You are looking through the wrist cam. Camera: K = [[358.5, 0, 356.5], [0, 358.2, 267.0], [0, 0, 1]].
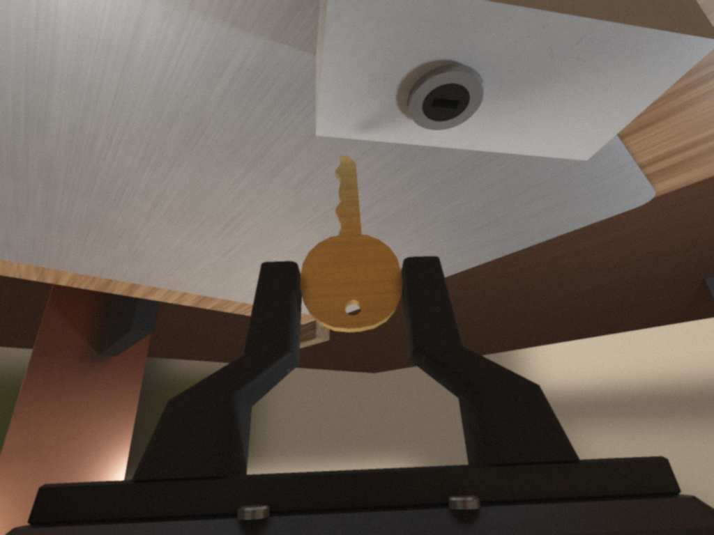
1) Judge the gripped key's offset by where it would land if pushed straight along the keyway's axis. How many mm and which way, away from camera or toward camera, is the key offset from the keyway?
7.7 mm away from the camera.
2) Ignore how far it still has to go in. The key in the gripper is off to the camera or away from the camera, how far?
Away from the camera, 7.7 mm.
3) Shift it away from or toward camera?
Toward
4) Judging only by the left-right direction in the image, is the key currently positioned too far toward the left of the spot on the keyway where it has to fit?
Yes
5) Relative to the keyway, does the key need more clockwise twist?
Yes.
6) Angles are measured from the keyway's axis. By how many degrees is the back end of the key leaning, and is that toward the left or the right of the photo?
2°, toward the right.
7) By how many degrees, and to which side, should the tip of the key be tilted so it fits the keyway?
2° to the right
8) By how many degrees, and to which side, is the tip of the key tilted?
2° to the left
